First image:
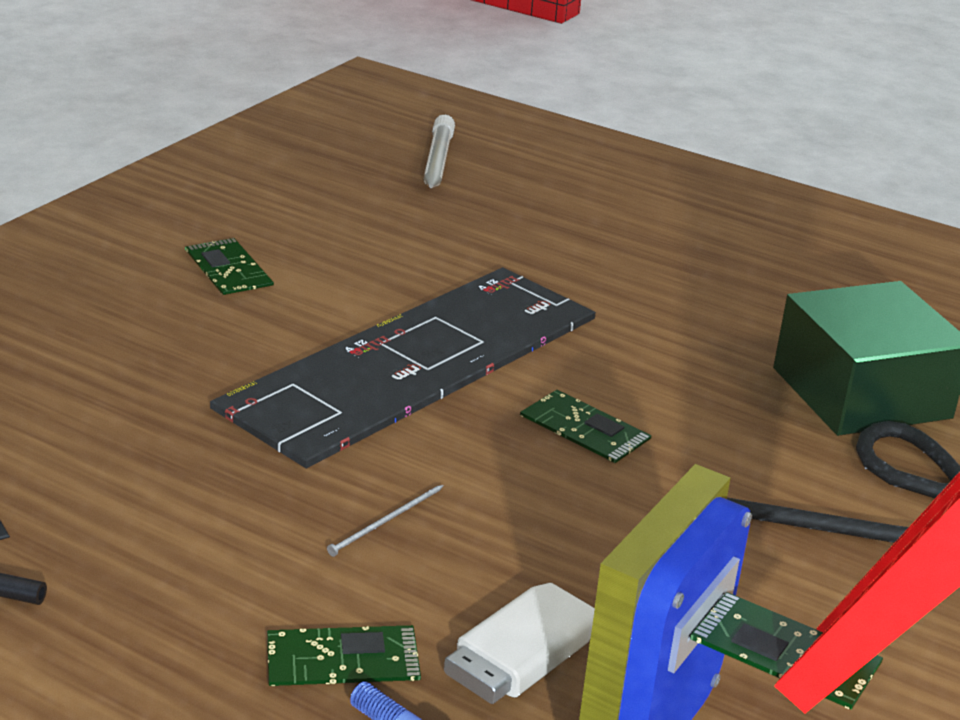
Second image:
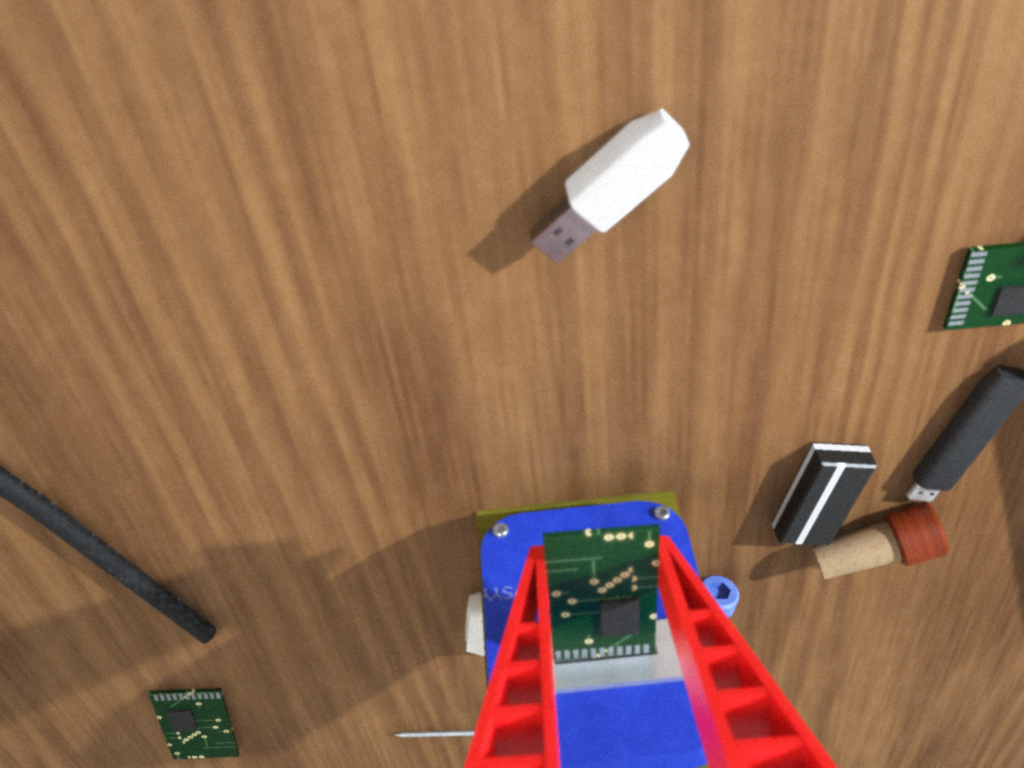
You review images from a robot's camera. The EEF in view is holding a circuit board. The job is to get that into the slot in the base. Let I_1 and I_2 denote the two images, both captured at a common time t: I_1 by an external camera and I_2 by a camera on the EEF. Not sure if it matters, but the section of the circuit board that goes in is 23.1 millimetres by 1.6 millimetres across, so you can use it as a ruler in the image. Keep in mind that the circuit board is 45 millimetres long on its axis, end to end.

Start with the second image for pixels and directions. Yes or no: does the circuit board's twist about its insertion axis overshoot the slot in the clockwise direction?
Yes
